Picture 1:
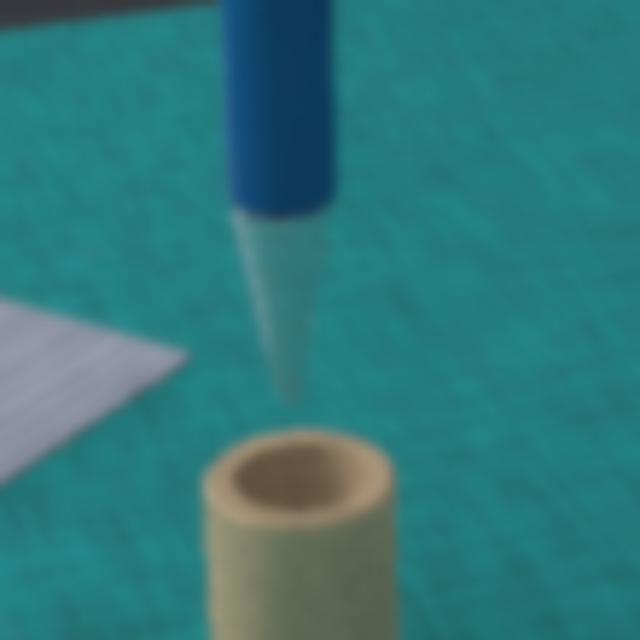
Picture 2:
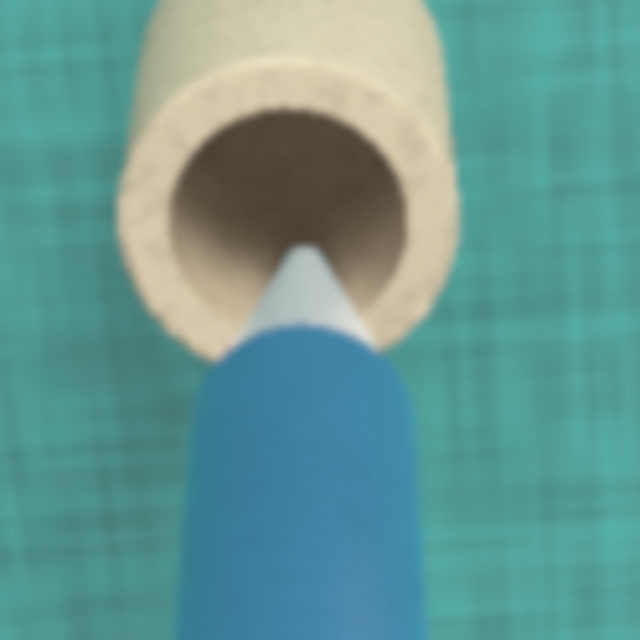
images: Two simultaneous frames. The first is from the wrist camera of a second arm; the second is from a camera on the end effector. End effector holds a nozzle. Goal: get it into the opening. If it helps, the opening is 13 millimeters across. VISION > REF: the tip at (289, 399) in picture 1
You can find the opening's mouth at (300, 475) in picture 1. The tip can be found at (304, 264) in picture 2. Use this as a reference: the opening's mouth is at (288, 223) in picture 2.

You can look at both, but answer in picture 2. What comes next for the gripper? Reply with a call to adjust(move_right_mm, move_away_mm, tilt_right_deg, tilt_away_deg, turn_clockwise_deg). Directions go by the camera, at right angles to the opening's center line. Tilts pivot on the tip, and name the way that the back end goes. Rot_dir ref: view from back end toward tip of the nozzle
adjust(-0.9, 0.6, 0, 0, 0)
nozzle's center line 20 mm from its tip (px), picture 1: (283, 205)
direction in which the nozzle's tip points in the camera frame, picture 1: [0.01, 0.96, 0.27]
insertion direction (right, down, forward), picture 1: [0.01, 0.96, 0.27]
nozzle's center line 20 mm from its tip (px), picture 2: (302, 417)
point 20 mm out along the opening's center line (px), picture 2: (284, 365)
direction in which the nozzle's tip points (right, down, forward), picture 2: [0.00, -0.49, 0.87]
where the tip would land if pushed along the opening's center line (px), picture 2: (305, 212)
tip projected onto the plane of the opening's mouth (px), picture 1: (291, 472)

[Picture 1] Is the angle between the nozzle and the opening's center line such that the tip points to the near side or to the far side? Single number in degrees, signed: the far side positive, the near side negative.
0

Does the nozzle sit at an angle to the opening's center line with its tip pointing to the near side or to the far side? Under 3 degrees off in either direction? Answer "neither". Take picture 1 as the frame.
neither
